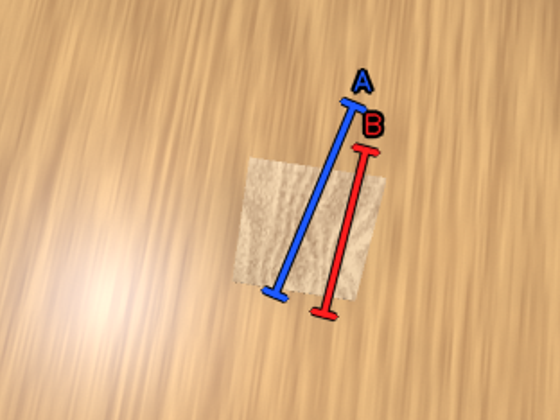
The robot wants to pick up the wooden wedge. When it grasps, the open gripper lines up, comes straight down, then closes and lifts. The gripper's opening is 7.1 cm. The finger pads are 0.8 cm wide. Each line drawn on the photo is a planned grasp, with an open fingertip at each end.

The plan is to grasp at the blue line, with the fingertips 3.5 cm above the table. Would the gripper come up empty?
Yes.
